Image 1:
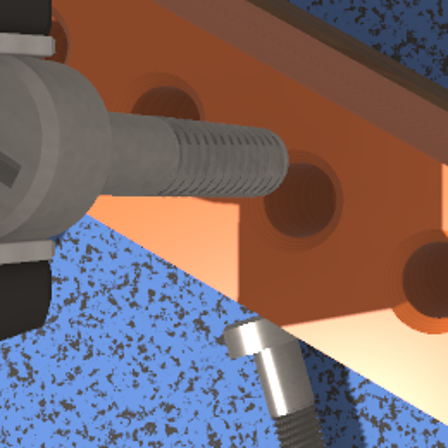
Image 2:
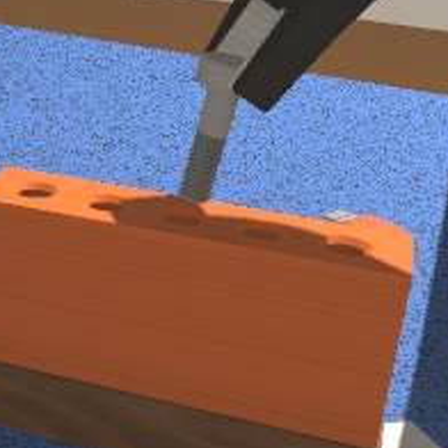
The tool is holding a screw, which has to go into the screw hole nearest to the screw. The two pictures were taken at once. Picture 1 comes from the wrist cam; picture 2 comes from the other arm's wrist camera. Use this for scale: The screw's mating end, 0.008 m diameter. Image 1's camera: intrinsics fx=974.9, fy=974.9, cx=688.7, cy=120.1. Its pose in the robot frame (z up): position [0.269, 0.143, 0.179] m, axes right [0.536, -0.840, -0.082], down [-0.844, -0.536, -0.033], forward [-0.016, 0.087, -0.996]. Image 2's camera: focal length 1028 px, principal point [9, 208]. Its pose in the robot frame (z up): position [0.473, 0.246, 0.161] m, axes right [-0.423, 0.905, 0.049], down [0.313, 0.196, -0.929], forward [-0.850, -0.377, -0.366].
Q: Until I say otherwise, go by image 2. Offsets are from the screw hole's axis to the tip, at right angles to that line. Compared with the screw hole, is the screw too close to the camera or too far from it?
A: Too close

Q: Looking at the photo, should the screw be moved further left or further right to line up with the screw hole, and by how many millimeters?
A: Further left, 2 mm

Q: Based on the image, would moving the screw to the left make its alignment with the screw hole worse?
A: No
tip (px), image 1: [259, 162]
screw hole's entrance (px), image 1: [293, 200]
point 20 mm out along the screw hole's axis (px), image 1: [196, 210]
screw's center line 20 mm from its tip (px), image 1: [121, 154]
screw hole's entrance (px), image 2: [182, 216]
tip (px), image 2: [193, 196]
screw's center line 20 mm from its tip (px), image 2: [215, 120]
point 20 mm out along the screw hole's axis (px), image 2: [191, 140]
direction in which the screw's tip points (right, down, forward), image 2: [-0.19, 0.90, 0.39]
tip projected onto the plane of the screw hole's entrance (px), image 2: [190, 223]
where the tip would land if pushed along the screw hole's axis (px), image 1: [290, 161]
